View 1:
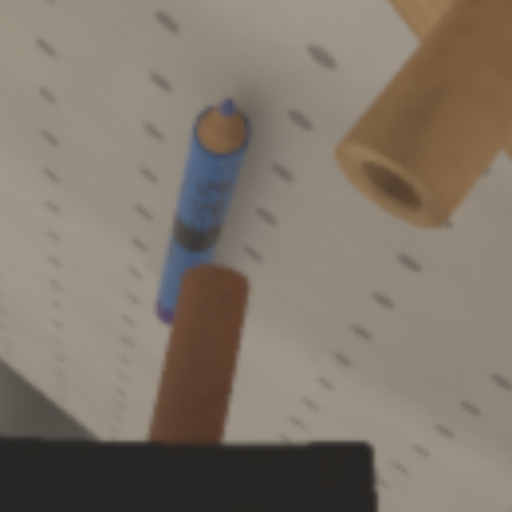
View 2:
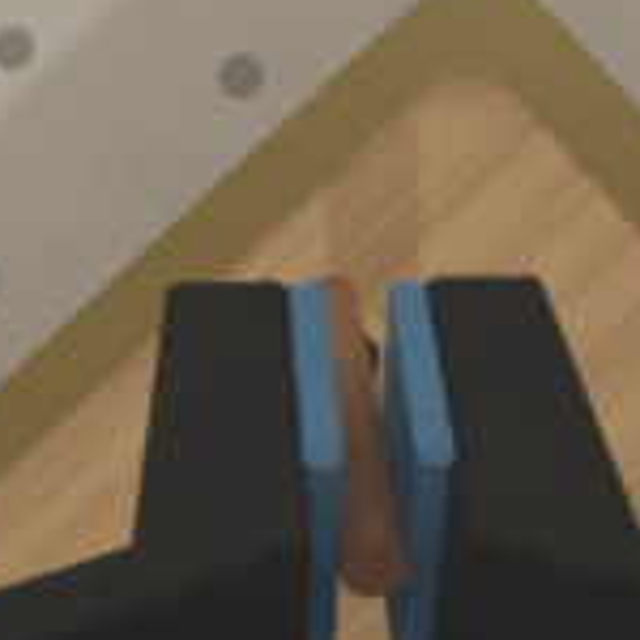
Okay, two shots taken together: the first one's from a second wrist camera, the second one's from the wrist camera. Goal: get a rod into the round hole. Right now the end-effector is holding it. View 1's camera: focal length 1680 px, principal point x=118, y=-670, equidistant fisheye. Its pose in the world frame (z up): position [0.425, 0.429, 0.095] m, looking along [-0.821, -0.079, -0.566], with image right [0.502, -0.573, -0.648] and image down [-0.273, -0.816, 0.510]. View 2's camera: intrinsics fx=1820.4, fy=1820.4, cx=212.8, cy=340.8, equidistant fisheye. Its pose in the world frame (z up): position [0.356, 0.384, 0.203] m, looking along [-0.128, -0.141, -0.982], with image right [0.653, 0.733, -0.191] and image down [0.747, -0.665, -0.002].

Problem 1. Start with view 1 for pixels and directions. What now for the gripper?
Swing the rod's tail end 26° to the left and 19° further from the camera, pivoting on its tip. Shift the rod 4.3 mm to the right and 1.4 mm nearer to the camera. Then guide it straight in.
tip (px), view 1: x=216, y=281
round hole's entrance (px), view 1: x=389, y=186
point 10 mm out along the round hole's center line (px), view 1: x=286, y=311
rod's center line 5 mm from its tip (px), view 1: x=202, y=353
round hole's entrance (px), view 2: x=352, y=358
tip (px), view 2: x=330, y=299
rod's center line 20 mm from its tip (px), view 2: x=354, y=447
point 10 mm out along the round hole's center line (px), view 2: x=337, y=359
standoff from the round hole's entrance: 10.8 mm
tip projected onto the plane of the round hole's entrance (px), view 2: x=348, y=302
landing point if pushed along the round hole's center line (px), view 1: x=328, y=151
